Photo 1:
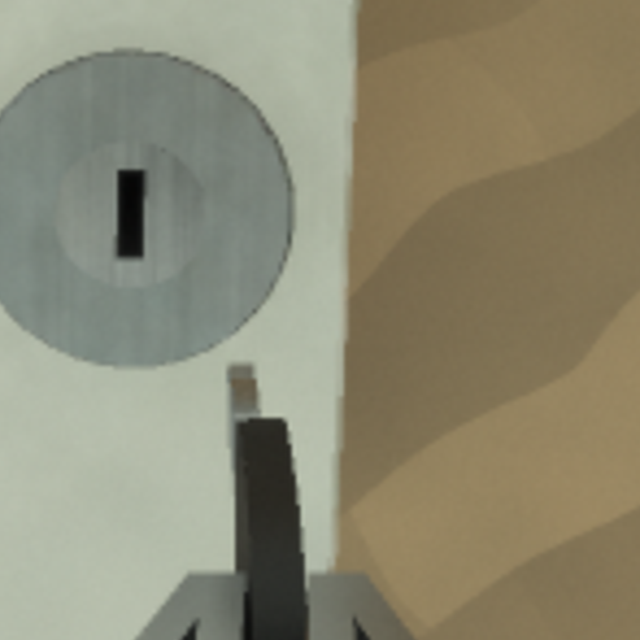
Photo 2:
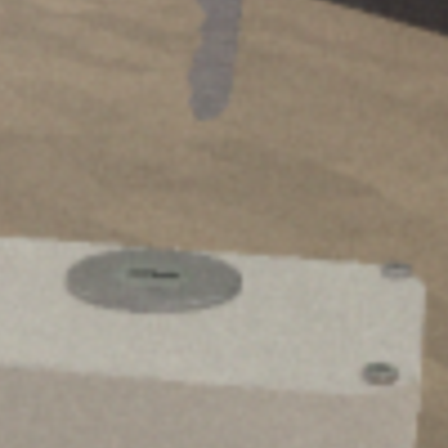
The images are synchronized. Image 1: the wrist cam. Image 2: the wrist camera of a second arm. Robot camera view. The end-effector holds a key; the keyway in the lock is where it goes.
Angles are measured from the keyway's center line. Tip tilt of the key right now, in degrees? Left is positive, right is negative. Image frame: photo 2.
+5°
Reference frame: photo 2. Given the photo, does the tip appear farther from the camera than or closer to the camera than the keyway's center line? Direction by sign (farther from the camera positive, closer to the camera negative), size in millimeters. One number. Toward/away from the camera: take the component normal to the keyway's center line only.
9.2
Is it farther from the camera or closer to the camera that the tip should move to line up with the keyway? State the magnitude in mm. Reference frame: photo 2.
Closer, 9.2 mm
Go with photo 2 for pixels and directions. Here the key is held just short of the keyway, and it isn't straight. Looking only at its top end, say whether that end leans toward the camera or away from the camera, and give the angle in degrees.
Away from the camera, 3°
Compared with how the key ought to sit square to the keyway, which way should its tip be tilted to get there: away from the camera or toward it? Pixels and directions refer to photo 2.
Away from the camera
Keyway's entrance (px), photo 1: (130, 214)
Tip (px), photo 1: (239, 382)
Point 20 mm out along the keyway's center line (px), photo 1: (112, 285)
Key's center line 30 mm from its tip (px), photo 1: (263, 594)
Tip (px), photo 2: (204, 120)
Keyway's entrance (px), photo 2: (153, 274)
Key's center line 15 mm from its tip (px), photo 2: (215, 31)
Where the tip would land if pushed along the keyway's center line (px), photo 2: (200, 258)
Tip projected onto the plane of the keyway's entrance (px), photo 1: (243, 283)
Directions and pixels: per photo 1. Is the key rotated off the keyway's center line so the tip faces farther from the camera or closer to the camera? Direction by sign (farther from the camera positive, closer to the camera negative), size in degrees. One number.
-4
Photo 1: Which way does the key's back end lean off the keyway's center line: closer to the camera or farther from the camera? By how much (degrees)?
Farther, 4°
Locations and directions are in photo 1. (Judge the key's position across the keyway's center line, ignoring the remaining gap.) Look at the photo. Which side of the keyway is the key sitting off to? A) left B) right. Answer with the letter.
B
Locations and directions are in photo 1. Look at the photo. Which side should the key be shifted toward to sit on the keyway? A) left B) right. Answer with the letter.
A
